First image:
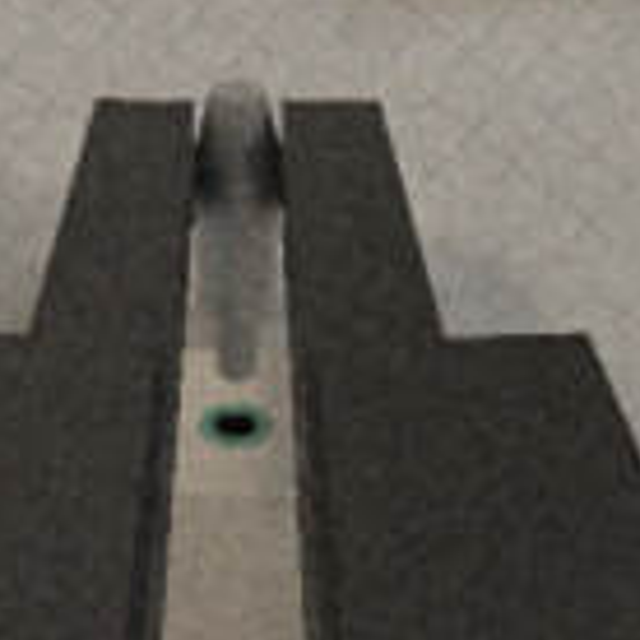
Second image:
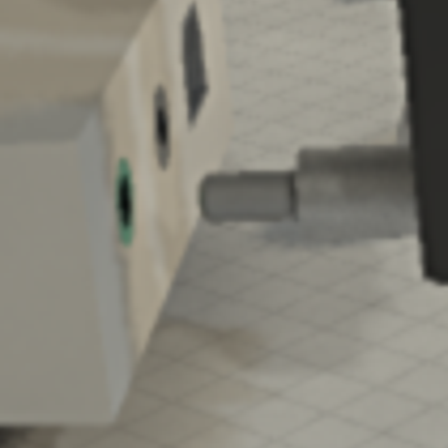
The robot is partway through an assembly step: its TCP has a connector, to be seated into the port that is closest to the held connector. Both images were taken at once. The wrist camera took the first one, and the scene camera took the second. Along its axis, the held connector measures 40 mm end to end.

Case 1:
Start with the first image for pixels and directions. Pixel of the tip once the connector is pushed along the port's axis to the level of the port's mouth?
(235, 425)
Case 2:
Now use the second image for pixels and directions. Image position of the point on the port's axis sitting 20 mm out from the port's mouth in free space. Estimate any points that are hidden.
(306, 194)
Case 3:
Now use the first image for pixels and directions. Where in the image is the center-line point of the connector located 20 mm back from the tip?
(237, 240)
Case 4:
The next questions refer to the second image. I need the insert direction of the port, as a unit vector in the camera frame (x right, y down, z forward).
[-0.96, 0.05, 0.29]
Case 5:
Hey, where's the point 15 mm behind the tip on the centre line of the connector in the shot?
(339, 193)
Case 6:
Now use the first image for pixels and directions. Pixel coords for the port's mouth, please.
(235, 425)
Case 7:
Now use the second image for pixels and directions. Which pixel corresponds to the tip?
(201, 198)
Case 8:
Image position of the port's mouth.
(125, 201)
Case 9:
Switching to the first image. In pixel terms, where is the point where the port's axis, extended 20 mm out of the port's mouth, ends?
(236, 299)
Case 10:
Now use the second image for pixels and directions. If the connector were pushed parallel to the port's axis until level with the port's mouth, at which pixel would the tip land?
(125, 201)
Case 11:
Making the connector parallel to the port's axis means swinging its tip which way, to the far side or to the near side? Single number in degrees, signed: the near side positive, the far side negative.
0
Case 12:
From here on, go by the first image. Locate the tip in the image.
(236, 374)
